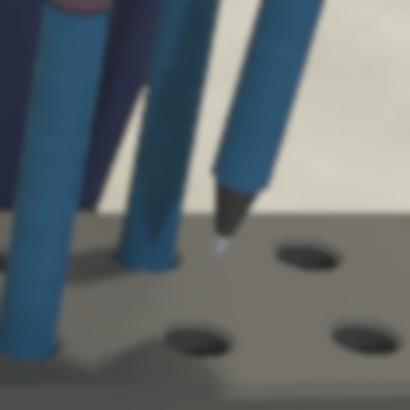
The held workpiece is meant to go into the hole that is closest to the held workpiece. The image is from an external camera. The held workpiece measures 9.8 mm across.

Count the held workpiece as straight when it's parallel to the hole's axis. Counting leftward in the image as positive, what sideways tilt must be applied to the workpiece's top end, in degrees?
5°
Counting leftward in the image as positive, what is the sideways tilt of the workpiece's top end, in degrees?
-5°
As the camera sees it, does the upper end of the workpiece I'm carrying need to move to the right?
No
